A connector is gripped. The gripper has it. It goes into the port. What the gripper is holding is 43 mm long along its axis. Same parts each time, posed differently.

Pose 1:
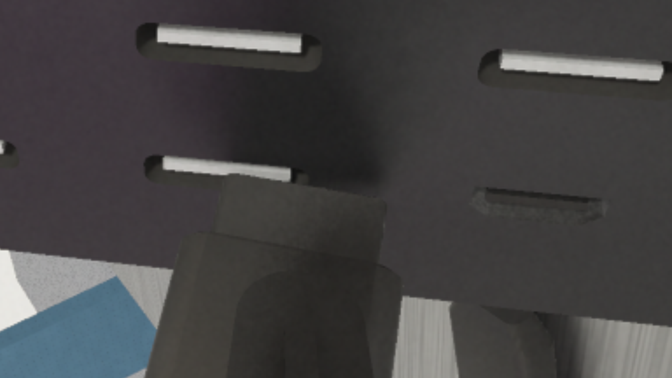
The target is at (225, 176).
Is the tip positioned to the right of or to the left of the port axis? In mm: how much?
9.5 mm right
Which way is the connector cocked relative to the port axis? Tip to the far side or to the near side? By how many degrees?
6° to the near side
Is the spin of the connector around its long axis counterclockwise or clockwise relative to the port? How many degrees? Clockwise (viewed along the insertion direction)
0°

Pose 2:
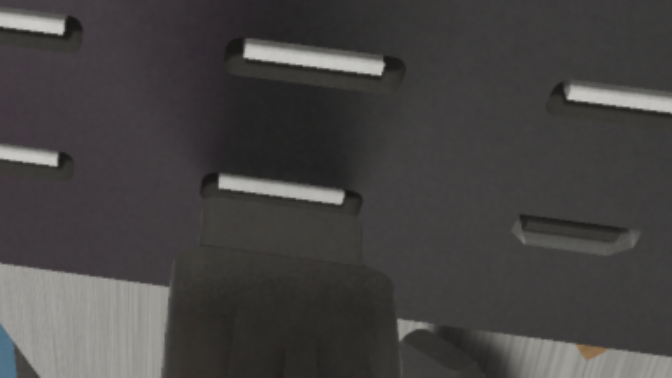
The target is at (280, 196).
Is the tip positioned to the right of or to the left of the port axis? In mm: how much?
0.0 mm
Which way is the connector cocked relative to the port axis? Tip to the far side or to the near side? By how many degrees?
1° to the far side
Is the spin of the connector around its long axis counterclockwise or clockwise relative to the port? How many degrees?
0°

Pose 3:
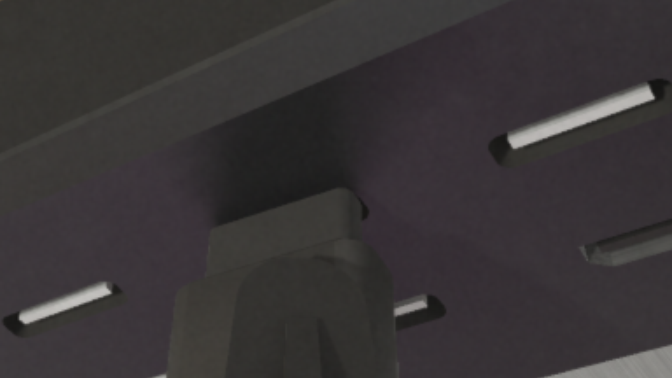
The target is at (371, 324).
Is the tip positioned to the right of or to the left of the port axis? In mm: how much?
10.5 mm left
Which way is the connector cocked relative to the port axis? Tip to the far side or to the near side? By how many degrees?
1° to the near side
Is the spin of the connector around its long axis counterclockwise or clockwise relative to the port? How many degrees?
2° clockwise

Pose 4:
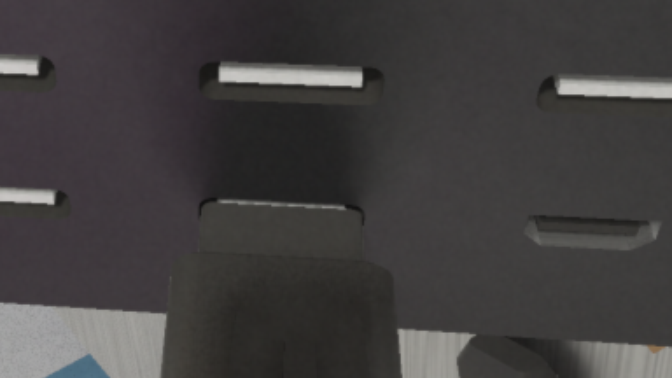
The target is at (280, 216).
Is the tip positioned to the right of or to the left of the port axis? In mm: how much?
0.0 mm
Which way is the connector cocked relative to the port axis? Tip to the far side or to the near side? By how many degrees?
0°
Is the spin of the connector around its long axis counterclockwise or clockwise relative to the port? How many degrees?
0°

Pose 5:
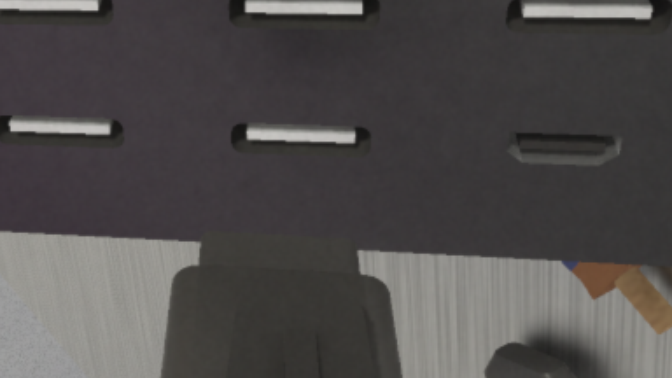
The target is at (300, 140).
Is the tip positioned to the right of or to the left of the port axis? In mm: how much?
2.3 mm left
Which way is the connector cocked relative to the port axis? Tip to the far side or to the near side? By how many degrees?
5° to the far side
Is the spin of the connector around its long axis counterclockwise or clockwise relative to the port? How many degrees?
2° clockwise
